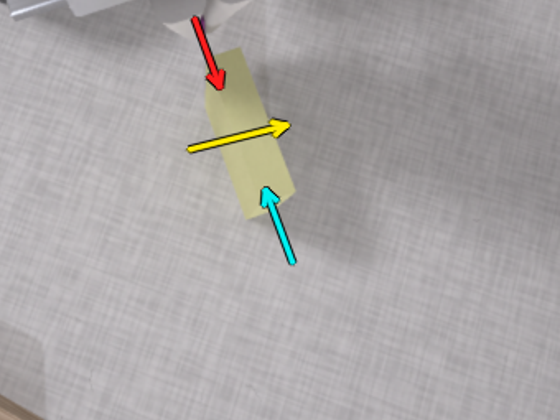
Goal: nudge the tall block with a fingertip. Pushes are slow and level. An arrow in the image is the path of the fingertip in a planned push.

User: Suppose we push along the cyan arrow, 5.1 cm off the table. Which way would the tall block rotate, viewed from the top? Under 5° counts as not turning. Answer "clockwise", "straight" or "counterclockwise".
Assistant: straight
